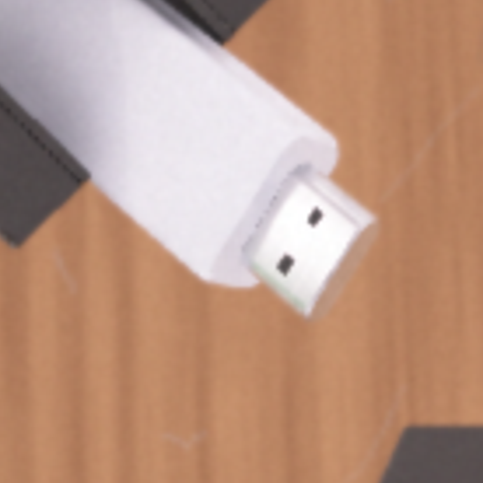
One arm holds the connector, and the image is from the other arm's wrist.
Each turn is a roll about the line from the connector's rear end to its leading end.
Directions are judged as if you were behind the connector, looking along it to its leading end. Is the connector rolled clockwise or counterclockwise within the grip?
clockwise
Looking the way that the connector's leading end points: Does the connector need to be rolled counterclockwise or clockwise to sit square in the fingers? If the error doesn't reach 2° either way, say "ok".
counterclockwise
